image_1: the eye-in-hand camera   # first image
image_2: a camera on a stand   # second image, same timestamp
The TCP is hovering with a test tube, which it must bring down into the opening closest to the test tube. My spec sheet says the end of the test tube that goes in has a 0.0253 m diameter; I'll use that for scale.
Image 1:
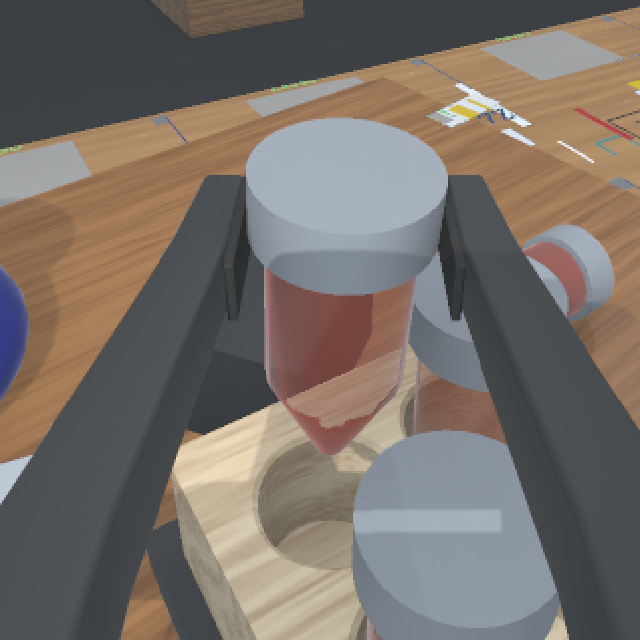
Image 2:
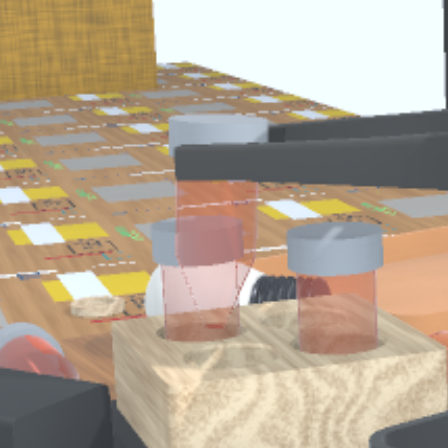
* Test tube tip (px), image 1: (329, 441)
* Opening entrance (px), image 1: (331, 494)
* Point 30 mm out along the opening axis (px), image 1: (331, 385)
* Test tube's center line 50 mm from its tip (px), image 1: (342, 246)
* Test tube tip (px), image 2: (214, 326)
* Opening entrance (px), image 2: (231, 355)
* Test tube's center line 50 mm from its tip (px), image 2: (217, 167)
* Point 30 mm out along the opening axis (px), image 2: (226, 261)
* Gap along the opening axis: 9.4 mm
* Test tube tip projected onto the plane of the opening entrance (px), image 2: (216, 355)
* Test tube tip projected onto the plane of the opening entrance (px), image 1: (329, 472)

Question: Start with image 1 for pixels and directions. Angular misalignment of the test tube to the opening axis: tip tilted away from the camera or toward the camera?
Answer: Away

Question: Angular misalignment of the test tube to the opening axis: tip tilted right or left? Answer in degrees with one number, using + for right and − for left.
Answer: -2

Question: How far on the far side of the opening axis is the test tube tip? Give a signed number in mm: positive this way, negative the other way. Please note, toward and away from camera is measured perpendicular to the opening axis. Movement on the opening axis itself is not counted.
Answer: +5.1

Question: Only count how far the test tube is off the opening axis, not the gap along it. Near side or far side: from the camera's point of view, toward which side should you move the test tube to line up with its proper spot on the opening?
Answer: Near side

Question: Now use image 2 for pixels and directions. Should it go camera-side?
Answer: Yes.

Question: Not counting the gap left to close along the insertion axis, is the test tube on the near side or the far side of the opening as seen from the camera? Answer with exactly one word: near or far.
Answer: far
